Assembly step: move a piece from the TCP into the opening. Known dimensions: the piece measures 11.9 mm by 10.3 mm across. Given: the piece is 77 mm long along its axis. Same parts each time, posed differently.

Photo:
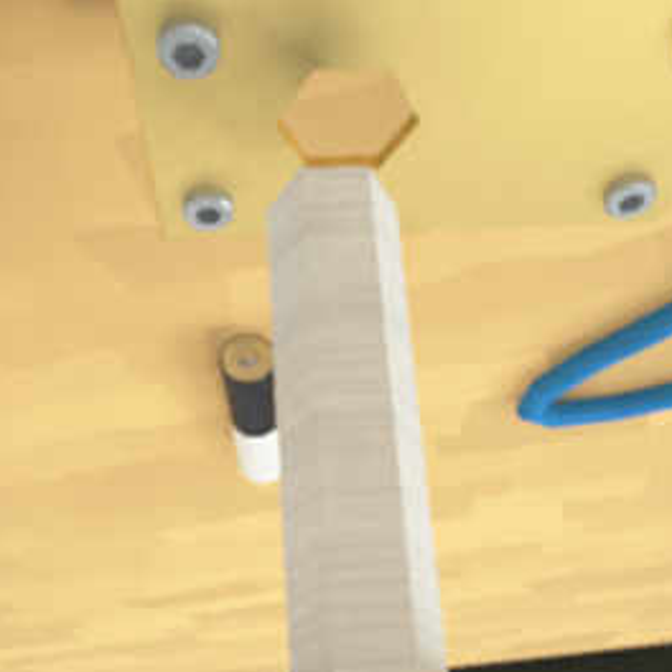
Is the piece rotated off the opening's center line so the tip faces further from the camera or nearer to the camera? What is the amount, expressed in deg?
0 degrees
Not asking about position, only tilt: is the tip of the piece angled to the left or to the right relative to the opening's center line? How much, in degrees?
0 degrees
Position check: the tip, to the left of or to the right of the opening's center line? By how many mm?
left, 2.2 mm

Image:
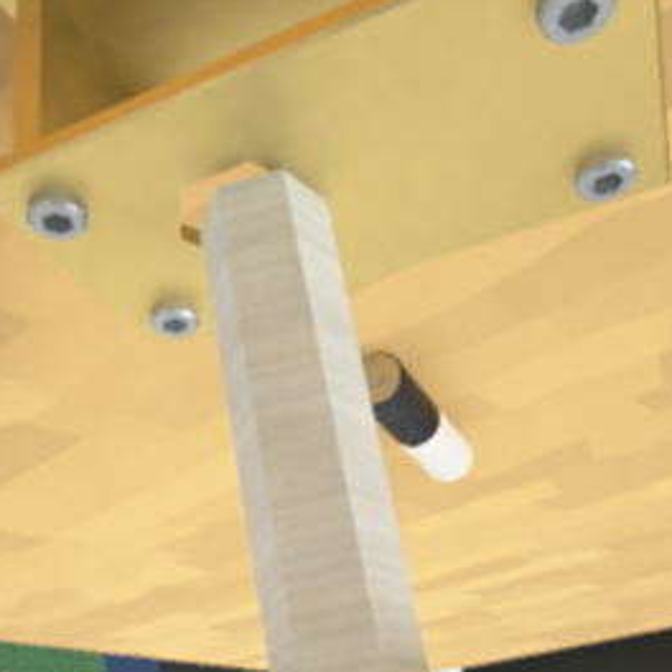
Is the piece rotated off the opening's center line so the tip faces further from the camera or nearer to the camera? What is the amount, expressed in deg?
further, 2 degrees
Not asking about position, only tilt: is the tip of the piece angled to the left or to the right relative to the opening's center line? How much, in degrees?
left, 5 degrees
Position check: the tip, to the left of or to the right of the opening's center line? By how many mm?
right, 1.5 mm

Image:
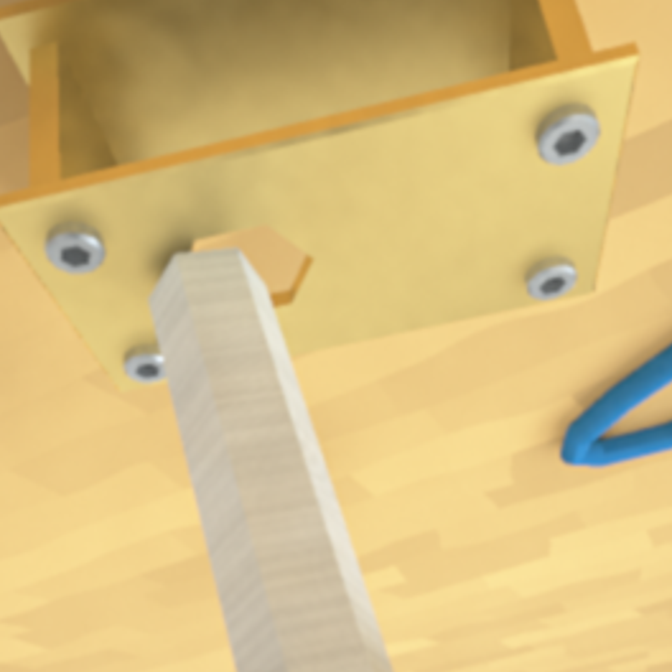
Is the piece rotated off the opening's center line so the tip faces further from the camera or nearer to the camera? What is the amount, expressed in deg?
further, 8 degrees
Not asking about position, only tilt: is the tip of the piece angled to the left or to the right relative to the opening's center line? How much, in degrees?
left, 8 degrees
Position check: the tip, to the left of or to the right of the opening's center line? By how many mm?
left, 4.0 mm

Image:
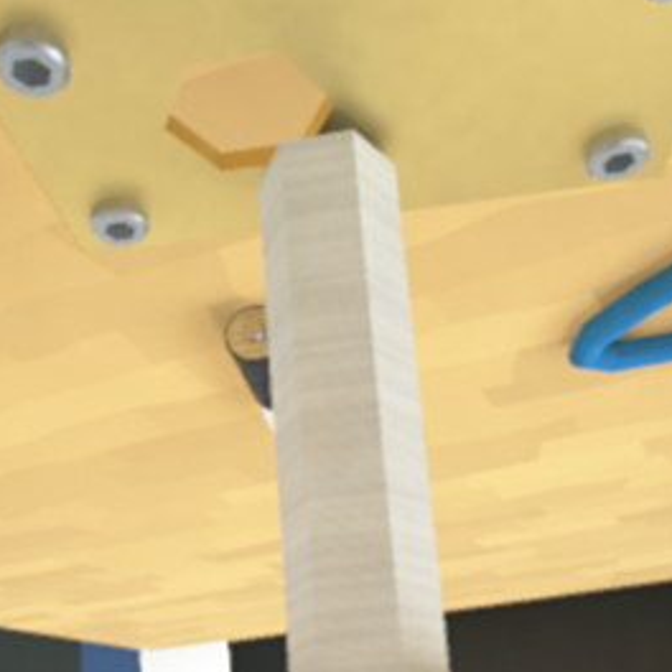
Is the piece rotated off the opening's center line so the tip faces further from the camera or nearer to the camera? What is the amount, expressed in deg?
0 degrees
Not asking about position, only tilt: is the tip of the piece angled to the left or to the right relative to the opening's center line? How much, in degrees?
0 degrees
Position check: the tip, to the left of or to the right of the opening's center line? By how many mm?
right, 6.0 mm

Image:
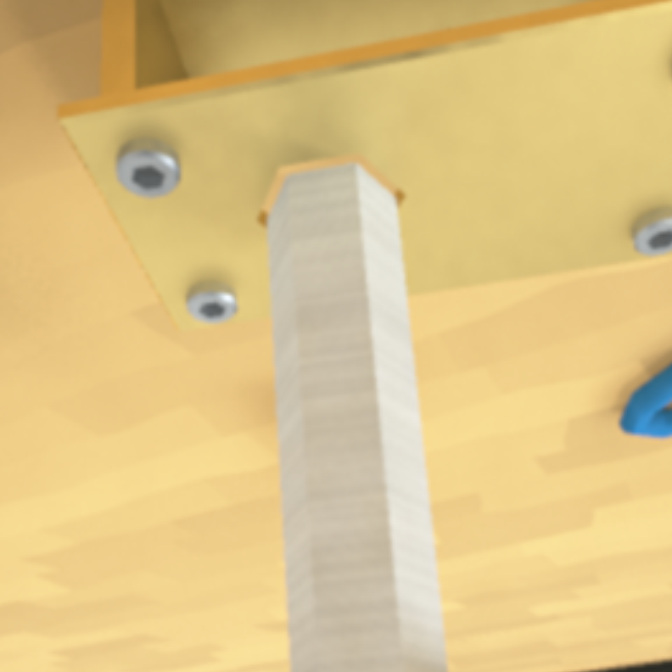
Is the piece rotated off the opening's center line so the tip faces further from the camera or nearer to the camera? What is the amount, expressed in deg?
0 degrees
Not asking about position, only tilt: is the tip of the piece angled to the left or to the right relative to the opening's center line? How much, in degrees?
0 degrees
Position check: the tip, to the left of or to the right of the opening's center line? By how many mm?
0.0 mm

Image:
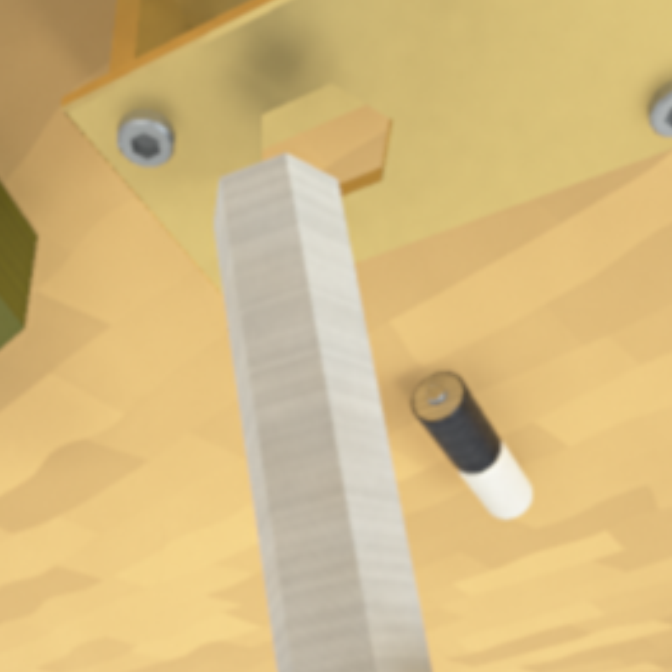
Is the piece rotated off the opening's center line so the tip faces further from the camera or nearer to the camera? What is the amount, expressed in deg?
nearer, 8 degrees
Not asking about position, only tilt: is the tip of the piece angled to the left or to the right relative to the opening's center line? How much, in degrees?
left, 7 degrees
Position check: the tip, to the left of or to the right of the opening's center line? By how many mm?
left, 4.8 mm

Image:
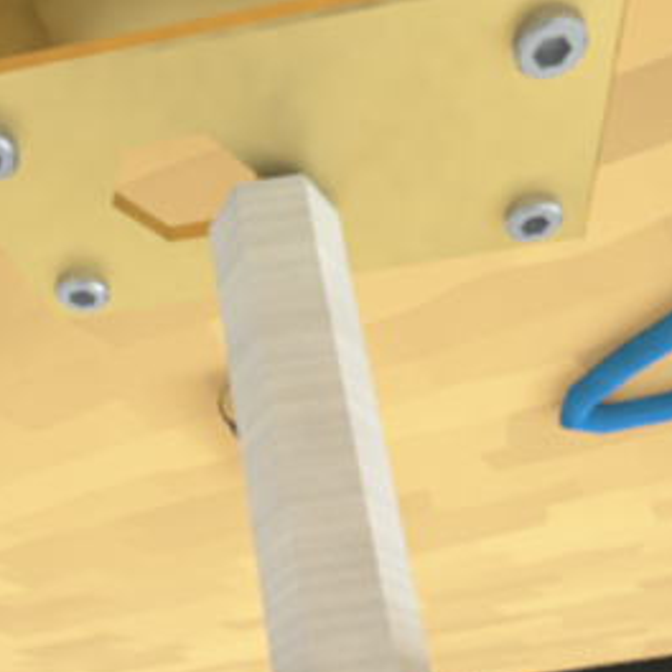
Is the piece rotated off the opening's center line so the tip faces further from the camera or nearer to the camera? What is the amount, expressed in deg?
further, 1 degree
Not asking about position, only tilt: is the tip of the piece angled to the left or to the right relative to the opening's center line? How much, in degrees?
left, 5 degrees
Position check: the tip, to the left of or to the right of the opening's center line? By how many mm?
right, 7.7 mm

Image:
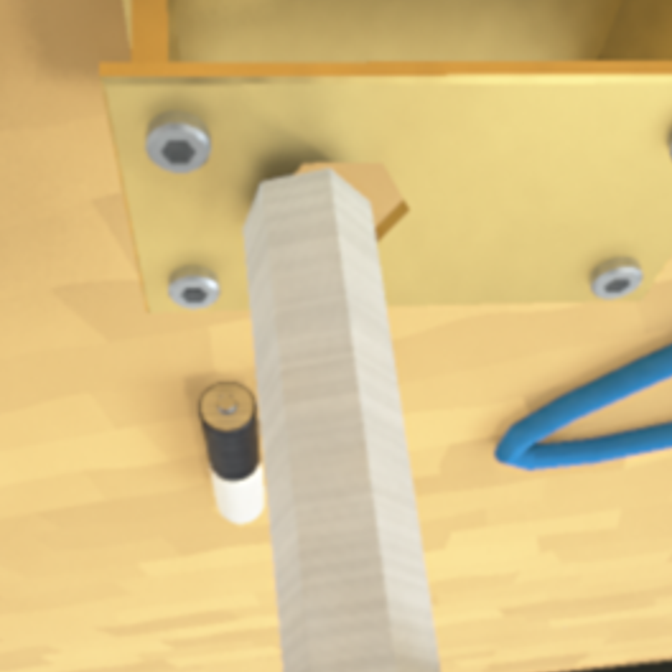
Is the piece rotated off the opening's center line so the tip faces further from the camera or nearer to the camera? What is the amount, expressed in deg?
0 degrees
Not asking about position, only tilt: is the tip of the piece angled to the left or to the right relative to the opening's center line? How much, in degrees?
left, 2 degrees
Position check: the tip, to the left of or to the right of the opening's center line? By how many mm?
left, 2.9 mm
